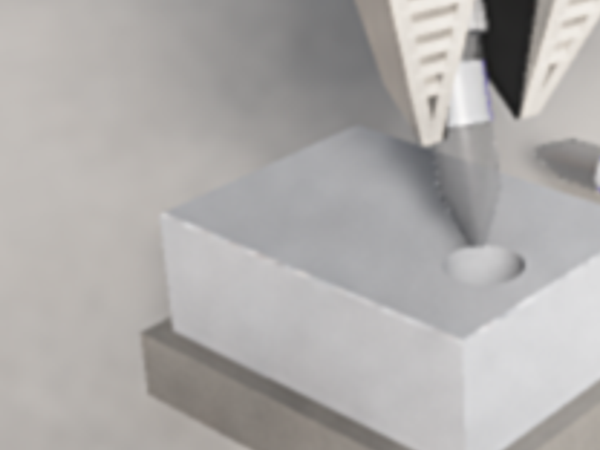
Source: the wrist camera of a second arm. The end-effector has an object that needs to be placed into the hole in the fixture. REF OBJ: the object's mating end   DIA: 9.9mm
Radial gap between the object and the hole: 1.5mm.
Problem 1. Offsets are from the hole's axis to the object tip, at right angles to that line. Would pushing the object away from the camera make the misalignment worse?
Yes

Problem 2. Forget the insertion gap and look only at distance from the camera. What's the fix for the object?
Move it toward the camera.

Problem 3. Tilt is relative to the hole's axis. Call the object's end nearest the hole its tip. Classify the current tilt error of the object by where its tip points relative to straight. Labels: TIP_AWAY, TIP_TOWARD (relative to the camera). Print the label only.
TIP_TOWARD

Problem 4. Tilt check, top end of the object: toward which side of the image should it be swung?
Right

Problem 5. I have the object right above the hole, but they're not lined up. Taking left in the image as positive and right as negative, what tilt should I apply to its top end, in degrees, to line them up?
-7°

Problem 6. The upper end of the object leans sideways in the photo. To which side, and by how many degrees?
Left, 7°

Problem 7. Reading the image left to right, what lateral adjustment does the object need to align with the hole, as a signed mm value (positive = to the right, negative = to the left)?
+1 mm

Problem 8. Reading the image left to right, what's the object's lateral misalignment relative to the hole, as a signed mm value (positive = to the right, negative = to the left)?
-1 mm
